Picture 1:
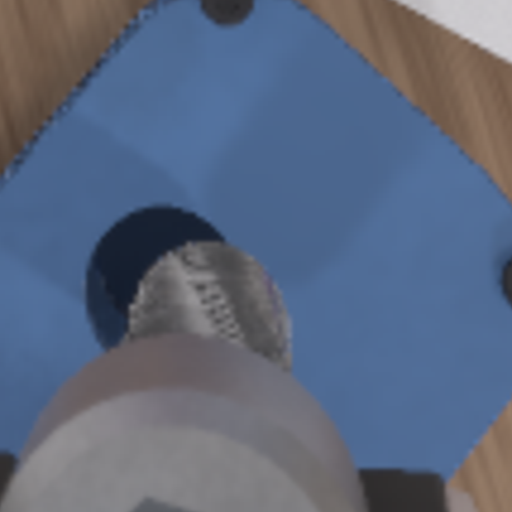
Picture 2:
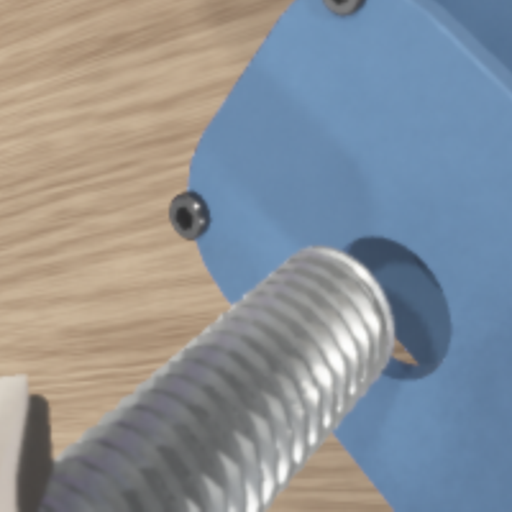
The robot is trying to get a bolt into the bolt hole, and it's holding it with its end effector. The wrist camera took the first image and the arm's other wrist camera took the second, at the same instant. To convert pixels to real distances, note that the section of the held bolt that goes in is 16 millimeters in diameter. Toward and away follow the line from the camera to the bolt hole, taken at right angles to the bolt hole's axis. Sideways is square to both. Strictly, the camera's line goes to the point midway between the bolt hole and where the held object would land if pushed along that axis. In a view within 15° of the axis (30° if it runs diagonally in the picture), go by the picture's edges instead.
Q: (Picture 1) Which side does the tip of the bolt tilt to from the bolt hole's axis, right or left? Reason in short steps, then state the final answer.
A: Tip at [210, 323]
30 mm back along its center line: [199, 422]
If it were straight, that would be at [216, 415]
The difference has a component of 16.3 px left
At about 12.13 px/mm, that's 16.3 / 12.13 = 1.3 mm
Its tail end leans asin(1.3 / 30) = 2° that way, so its tip points right
Final answer: Right

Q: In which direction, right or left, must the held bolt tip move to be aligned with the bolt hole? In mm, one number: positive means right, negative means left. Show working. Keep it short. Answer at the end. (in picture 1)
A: Tip at [210, 323], bolt hole at [163, 293]
Gap along the axis ≈ 11.3 mm
Pushed straight in, it lands at [208, 296]
Its miss has a component of 45.1 px right
Scale that way ≈ 9.25 px/mm
Offset = 45.1 / 9.25 = 4.9 mm
Final answer: -4.9

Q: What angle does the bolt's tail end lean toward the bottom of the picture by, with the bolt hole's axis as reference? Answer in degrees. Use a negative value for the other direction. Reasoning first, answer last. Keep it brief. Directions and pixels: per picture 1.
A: Tip at [210, 323]
30 mm back along its center line: [199, 422]
If it were straight, that would be at [216, 415]
The difference has a component of 6.8 px toward the bottom of the picture
At about 13.68 px/mm, that's 6.8 / 13.68 = 0.5 mm
Its tail end leans asin(0.5 / 30) = 1° that way, so its tip points toward the top of the picture
Final answer: 1
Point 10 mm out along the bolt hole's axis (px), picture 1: [162, 316]
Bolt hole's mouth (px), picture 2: [388, 307]
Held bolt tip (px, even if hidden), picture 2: [337, 311]
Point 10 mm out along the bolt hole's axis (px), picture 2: [345, 348]
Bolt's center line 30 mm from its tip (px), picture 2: [167, 482]
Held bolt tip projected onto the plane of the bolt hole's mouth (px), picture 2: [386, 268]
